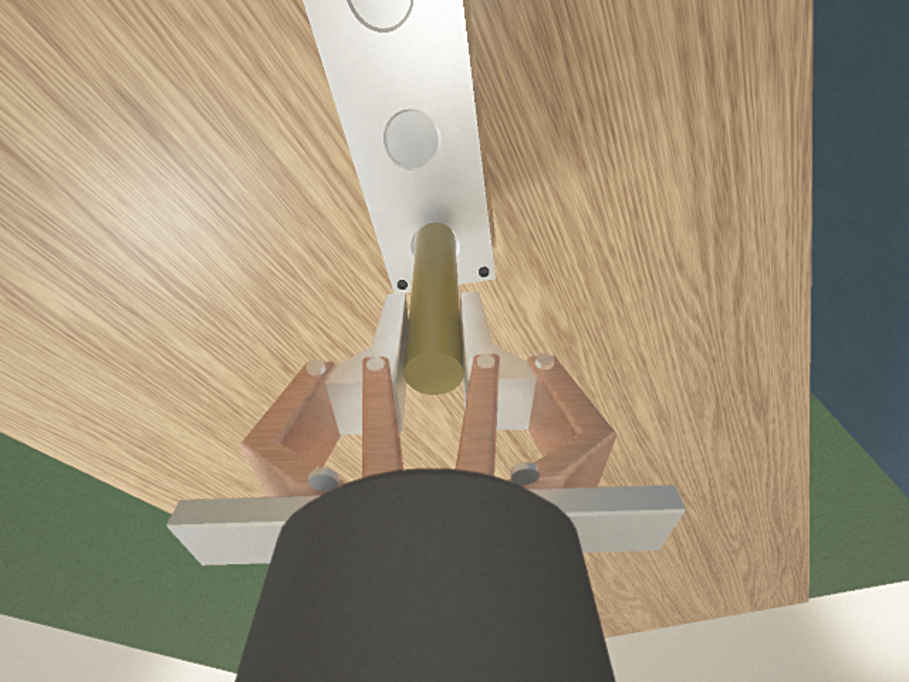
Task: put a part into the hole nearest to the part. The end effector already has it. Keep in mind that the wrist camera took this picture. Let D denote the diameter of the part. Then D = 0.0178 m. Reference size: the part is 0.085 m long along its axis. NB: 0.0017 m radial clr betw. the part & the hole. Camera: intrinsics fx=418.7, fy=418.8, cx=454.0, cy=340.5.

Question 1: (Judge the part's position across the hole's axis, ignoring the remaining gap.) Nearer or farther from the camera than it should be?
nearer

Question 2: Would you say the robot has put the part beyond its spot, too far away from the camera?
No
